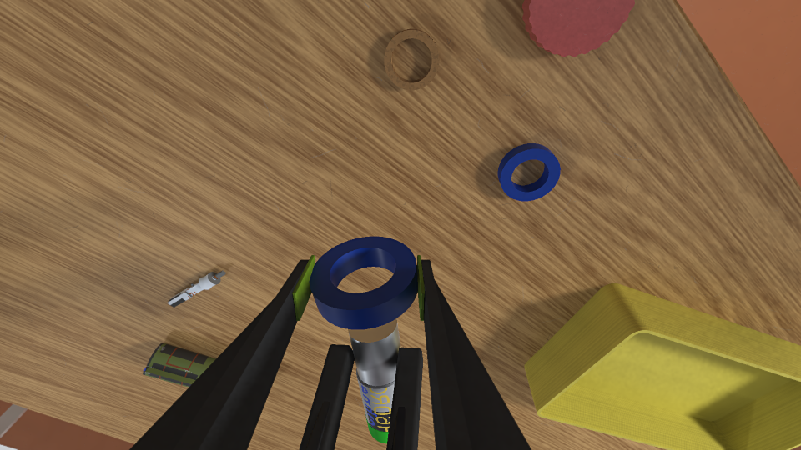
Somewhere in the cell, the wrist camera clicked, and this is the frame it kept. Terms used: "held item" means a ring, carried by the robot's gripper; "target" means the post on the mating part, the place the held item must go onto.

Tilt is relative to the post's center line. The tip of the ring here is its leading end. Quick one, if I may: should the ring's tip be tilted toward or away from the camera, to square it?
Toward

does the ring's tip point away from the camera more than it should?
yes

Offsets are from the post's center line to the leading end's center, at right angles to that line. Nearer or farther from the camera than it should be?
nearer

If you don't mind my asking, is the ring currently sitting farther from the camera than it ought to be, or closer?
closer

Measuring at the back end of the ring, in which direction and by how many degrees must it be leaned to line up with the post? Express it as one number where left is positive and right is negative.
-2°
